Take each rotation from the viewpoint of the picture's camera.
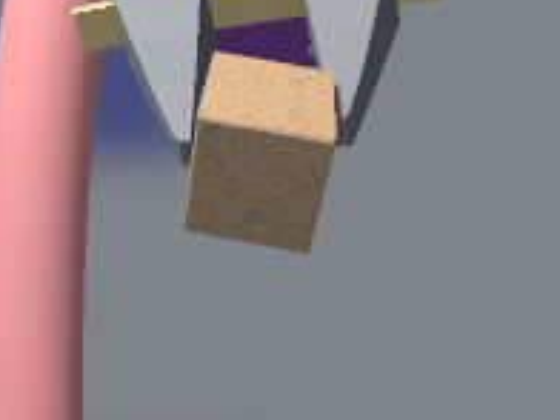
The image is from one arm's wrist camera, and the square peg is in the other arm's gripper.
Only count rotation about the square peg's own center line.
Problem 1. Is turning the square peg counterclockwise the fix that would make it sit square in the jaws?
Yes
